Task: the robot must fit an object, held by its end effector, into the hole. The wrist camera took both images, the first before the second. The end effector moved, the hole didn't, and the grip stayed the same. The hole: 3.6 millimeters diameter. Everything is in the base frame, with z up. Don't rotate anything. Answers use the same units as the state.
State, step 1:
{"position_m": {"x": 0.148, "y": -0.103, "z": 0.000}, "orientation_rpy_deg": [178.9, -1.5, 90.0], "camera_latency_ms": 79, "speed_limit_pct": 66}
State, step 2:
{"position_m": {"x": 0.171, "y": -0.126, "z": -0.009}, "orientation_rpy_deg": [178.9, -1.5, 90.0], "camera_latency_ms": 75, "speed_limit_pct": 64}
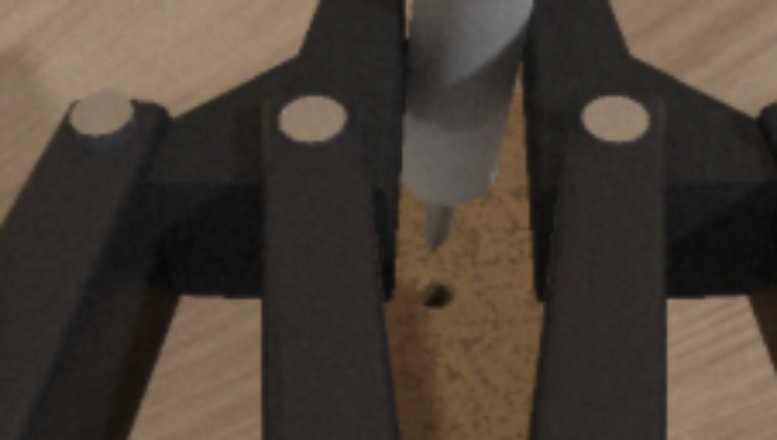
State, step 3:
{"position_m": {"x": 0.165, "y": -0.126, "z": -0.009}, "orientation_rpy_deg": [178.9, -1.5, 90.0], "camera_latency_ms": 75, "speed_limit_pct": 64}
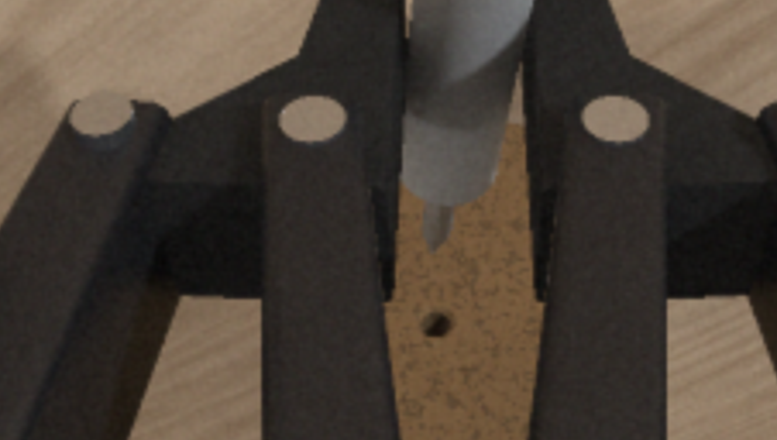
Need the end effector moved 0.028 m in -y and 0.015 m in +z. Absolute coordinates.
{"x": 0.165, "y": -0.154, "z": 0.006}
